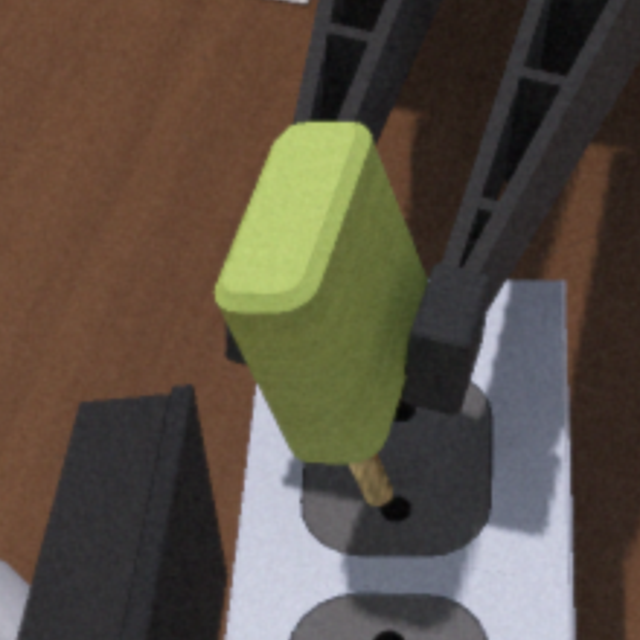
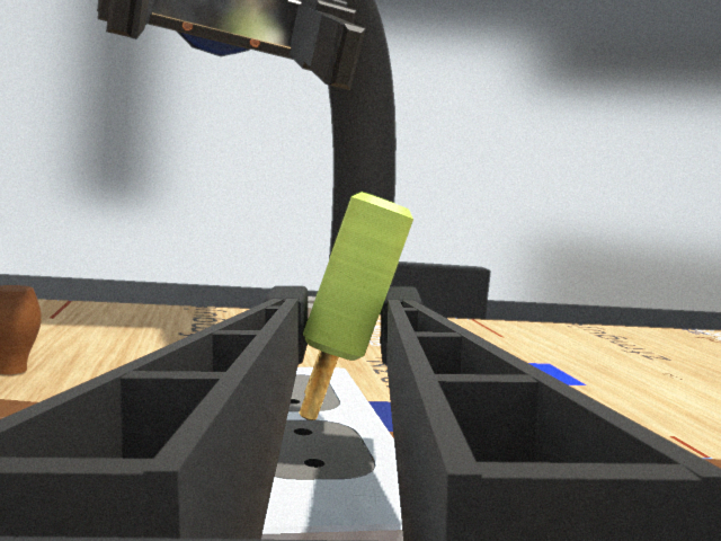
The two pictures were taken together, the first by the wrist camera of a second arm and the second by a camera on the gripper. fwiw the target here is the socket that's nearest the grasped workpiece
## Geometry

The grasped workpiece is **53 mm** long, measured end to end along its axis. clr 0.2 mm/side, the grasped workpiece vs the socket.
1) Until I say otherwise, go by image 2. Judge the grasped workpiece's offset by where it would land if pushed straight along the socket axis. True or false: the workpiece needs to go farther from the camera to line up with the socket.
False
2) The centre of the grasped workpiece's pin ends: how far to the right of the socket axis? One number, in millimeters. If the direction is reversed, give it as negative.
-1
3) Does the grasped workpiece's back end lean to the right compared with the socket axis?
Yes
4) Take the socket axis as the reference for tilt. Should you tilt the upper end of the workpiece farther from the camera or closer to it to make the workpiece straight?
closer
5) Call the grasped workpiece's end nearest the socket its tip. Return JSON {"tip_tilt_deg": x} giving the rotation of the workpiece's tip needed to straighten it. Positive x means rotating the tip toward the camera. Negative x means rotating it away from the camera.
{"tip_tilt_deg": -3}
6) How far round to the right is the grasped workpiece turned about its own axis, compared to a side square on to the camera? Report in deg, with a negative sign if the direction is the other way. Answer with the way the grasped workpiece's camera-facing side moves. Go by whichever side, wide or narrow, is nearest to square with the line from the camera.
2
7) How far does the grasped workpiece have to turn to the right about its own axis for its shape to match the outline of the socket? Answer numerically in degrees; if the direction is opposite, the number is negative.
12
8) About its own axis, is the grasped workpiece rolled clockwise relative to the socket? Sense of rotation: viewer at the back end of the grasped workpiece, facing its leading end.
Yes
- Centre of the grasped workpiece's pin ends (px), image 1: [396, 442]
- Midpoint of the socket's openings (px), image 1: [398, 458]
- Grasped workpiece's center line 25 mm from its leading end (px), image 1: [349, 336]
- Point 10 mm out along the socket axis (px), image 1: [398, 417]
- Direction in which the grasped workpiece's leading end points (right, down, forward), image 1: [0.22, 0.74, 0.63]
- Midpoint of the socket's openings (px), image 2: [308, 446]
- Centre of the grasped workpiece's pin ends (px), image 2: [309, 406]
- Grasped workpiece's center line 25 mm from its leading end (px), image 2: [343, 311]
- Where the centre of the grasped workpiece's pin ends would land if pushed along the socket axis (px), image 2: [306, 440]
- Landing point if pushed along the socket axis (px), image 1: [396, 478]
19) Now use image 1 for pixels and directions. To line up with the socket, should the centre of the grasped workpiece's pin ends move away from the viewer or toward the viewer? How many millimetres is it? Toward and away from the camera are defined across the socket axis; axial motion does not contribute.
Away, 4 mm
